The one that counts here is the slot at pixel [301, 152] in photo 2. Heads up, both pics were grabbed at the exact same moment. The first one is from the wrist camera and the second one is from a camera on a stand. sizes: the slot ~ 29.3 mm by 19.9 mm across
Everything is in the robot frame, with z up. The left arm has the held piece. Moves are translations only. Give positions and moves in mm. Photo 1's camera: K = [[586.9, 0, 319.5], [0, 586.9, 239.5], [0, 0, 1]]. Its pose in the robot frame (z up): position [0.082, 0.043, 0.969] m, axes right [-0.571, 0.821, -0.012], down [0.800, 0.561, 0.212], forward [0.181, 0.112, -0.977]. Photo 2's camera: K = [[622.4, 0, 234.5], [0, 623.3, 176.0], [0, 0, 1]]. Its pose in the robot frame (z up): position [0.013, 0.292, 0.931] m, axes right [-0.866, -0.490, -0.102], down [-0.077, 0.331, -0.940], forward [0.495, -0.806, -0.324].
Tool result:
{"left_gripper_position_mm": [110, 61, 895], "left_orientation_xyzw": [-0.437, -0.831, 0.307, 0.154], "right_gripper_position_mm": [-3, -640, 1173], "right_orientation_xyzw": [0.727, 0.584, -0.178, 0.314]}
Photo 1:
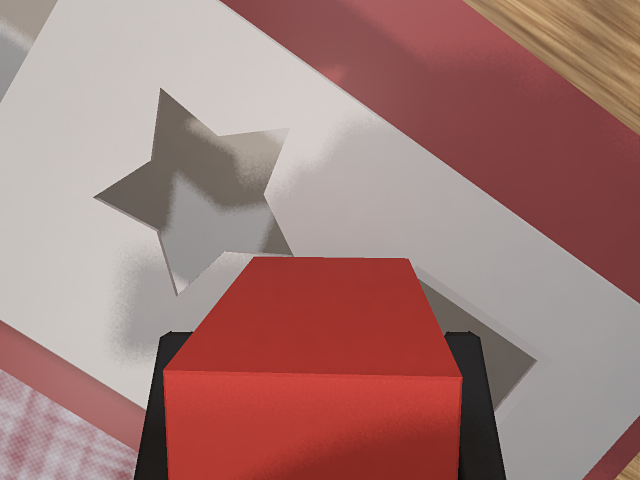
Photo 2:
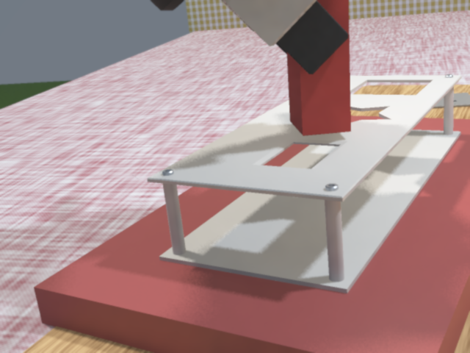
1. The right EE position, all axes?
[-3, -640, 1173]

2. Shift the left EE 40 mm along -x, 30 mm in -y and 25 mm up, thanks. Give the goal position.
[70, 31, 920]
